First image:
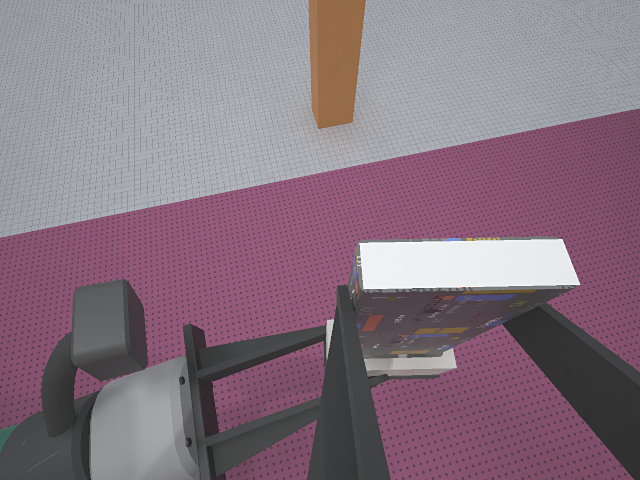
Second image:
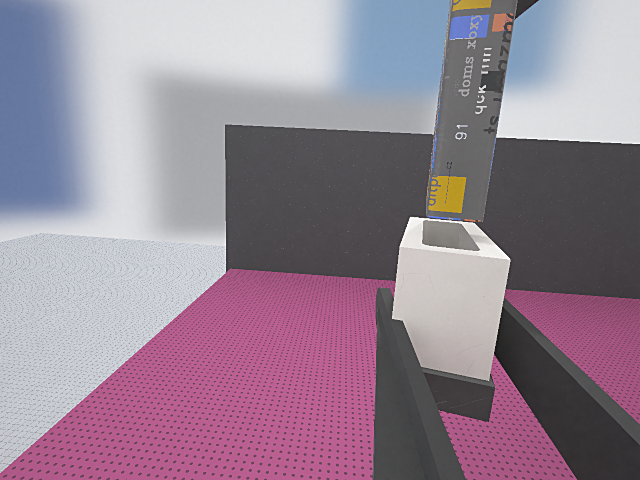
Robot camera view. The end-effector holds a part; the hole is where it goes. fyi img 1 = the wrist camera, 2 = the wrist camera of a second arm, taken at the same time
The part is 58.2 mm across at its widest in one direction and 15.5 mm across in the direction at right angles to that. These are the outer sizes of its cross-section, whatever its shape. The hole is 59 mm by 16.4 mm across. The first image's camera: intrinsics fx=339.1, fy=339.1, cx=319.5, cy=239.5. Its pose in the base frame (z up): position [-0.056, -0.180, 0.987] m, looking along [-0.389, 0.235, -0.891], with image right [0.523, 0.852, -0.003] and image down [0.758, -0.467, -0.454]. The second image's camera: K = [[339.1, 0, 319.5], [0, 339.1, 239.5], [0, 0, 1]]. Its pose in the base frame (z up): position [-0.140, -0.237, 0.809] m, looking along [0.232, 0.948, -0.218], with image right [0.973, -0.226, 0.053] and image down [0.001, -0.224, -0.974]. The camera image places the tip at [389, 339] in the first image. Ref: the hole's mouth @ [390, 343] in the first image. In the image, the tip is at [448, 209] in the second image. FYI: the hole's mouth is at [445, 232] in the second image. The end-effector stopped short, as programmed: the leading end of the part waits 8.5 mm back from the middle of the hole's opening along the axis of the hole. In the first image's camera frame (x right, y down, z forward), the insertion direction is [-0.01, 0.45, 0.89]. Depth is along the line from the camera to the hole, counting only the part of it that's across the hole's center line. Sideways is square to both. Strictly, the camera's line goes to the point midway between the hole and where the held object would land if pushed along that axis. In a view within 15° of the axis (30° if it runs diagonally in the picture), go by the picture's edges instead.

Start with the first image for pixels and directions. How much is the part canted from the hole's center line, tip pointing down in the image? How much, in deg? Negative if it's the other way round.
0
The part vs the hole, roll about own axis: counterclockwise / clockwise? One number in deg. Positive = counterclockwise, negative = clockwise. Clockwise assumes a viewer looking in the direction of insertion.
0
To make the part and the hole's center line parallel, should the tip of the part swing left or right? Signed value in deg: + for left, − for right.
0
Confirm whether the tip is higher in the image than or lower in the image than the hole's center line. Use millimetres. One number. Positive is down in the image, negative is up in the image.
-0.3
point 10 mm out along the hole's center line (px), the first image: [393, 339]
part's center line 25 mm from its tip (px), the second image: [457, 137]
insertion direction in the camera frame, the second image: [-0.06, 0.98, 0.21]
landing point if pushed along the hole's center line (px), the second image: [444, 232]
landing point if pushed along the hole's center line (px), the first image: [386, 342]
